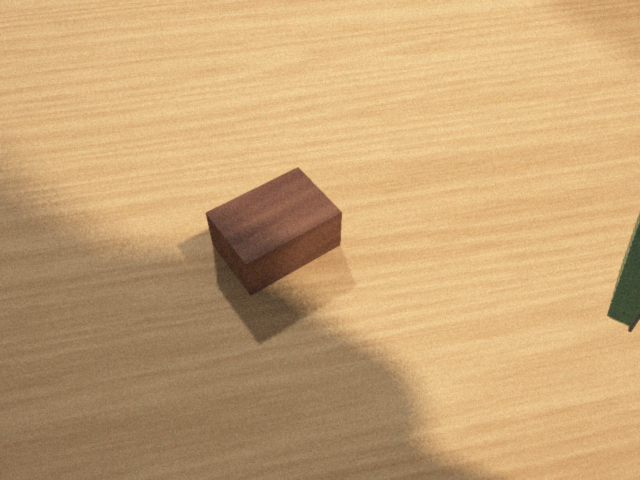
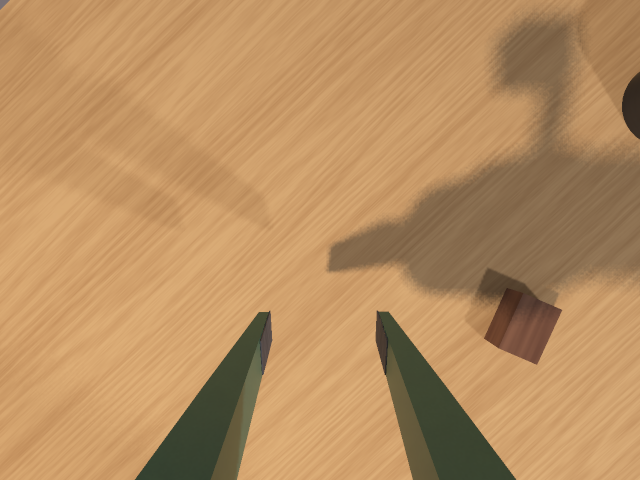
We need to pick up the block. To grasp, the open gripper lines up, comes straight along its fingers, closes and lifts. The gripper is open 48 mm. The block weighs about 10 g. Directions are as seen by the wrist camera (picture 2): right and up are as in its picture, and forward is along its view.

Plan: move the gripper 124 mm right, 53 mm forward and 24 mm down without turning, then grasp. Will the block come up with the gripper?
Yes
